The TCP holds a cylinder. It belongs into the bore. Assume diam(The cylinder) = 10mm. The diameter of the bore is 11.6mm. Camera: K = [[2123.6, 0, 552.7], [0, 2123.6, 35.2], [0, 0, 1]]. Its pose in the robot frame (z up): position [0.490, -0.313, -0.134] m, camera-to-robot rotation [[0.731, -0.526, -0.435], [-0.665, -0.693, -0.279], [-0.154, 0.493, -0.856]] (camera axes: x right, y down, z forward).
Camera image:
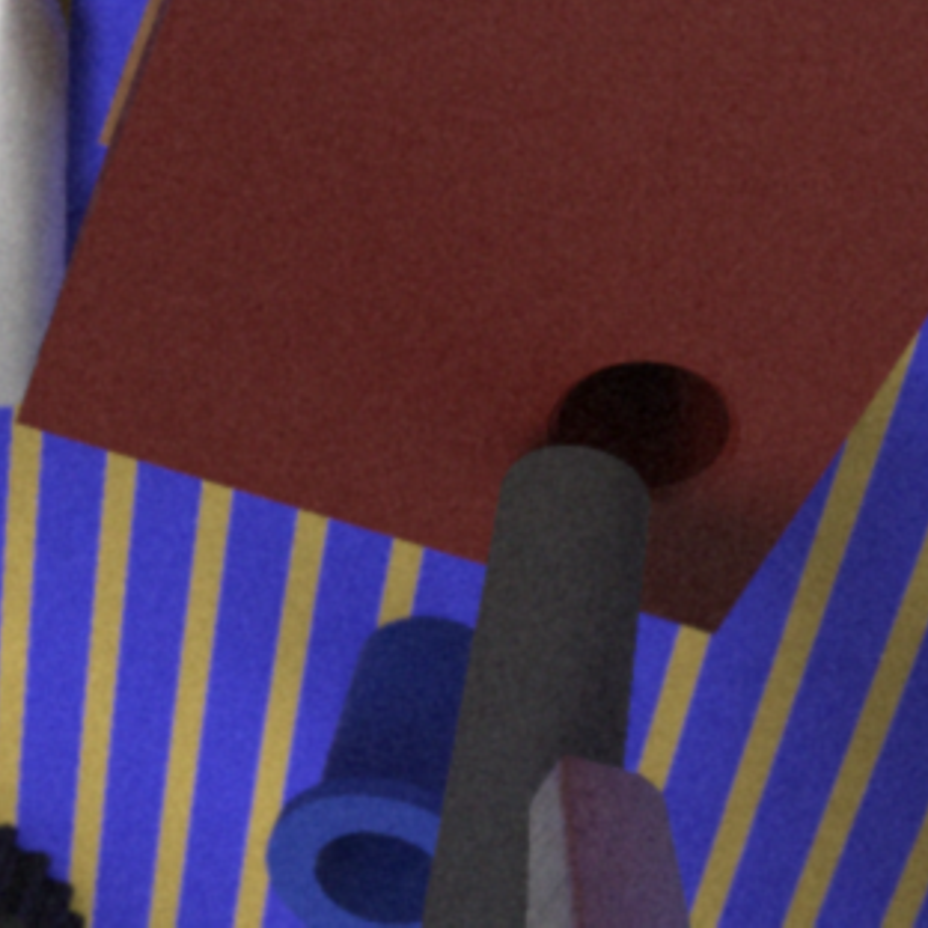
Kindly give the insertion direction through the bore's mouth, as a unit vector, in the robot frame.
[-0.06, 0.13, -0.99]

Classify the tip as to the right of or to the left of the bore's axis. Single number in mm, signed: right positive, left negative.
-4.5

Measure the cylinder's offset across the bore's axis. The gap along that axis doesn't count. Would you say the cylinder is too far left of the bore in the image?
Yes

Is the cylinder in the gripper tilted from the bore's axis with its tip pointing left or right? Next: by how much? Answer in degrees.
right, 5°

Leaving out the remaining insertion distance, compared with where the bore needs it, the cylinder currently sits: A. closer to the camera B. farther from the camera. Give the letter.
B

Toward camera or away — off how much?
3.0 mm away from the camera.

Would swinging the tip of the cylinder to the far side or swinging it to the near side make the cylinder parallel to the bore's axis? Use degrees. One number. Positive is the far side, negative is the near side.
0

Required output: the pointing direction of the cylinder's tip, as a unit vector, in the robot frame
[0.01, 0.07, -1.00]

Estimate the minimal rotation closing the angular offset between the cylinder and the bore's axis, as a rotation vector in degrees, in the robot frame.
[3, 4, 0]

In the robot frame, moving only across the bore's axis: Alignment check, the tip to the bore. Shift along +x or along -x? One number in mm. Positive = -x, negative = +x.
-5.3
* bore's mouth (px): (643, 433)
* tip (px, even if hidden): (576, 486)
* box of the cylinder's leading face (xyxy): [522, 446, 631, 525]
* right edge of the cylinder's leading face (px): (631, 490)
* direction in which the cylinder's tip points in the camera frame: [0.11, -0.55, 0.83]
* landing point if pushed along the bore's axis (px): (577, 465)
